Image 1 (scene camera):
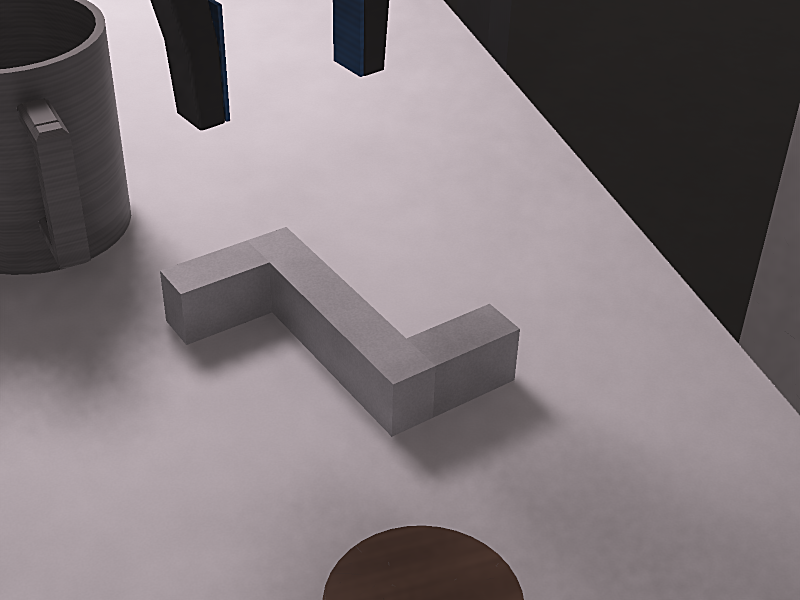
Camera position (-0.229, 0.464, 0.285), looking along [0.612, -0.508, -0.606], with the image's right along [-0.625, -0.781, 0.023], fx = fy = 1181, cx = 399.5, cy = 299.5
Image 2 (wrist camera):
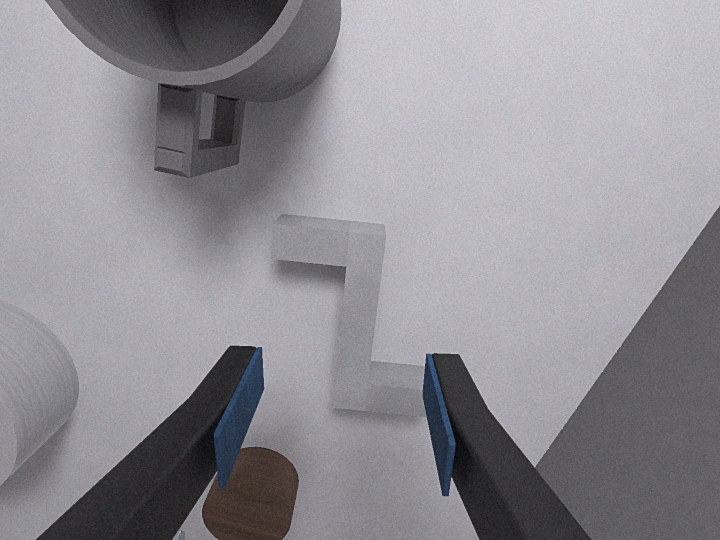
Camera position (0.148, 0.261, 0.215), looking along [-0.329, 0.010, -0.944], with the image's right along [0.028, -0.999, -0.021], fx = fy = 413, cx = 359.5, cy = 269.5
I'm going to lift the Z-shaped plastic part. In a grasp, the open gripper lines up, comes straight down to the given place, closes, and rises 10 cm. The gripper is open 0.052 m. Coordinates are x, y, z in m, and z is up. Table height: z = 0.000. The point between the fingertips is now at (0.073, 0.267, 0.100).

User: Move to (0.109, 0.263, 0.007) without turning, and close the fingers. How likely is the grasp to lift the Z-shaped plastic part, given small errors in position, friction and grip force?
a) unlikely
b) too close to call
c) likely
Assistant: a

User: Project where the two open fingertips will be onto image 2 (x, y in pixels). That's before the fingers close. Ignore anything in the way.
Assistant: (311, 206) and (413, 210)
